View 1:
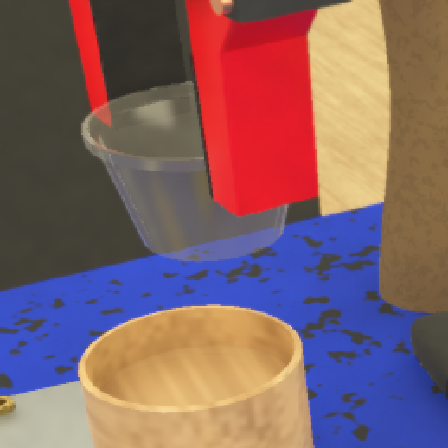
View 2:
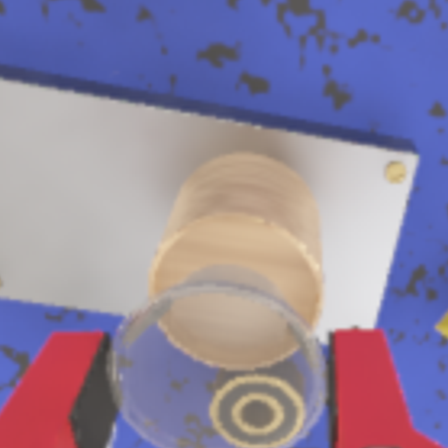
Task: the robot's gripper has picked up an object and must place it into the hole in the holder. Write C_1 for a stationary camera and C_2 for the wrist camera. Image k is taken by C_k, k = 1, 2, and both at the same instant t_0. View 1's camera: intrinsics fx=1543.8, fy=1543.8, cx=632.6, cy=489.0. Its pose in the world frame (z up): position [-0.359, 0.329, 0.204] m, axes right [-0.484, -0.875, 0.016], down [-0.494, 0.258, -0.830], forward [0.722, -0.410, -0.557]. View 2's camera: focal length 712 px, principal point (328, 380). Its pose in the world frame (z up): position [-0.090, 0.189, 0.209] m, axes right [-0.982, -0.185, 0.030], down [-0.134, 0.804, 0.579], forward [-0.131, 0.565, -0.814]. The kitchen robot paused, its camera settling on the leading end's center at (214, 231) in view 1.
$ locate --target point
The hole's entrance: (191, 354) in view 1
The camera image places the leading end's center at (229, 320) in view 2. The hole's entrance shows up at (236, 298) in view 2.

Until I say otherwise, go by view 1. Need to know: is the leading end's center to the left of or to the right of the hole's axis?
Right
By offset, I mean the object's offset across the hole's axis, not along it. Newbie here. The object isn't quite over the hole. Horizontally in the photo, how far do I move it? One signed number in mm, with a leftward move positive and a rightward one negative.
+8 mm
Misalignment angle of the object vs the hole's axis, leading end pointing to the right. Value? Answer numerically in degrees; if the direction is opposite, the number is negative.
0
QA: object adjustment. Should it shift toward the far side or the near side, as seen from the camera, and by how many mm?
Near side, 2 mm
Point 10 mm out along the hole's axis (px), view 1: (184, 308)
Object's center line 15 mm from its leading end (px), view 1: (202, 156)
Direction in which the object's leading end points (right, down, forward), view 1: [-0.01, 0.83, 0.56]
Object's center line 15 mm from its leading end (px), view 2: (222, 361)
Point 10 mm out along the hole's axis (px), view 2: (233, 319)
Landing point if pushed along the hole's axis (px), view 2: (237, 268)
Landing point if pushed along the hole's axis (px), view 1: (230, 344)
